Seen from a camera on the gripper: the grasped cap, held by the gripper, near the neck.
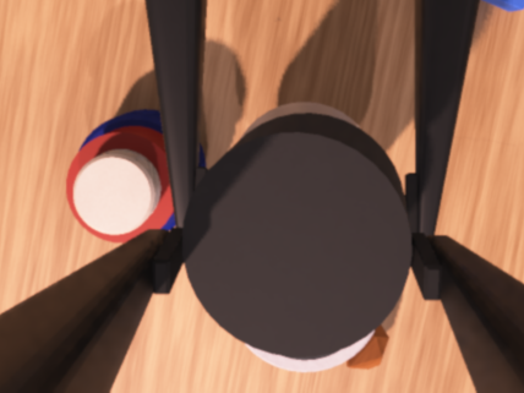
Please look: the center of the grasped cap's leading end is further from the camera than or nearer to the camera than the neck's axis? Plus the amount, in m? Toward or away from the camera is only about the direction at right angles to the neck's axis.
0.0180 m nearer
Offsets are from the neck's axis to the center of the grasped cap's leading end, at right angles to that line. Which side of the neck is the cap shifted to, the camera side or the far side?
The camera side, 18.0 mm.
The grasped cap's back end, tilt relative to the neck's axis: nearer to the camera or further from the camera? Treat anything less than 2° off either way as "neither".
neither
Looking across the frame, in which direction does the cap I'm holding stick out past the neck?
To the right.
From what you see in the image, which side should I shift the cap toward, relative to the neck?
The left
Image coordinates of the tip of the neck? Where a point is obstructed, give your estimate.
[305, 300]
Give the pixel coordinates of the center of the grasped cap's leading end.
[307, 208]
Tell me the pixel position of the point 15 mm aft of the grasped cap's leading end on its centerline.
[299, 232]
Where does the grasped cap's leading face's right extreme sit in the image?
[405, 209]
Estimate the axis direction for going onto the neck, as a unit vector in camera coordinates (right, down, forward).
[0.01, -0.13, 0.99]
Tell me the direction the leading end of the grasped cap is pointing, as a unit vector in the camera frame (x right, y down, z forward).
[0.10, -0.11, 0.99]
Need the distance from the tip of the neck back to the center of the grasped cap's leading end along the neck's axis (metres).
0.0018
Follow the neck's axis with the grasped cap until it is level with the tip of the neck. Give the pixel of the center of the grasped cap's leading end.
[307, 206]
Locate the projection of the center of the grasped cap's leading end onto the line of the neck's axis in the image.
[305, 303]
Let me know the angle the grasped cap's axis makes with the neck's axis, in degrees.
5
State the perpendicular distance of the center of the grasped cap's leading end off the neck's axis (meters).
0.0181
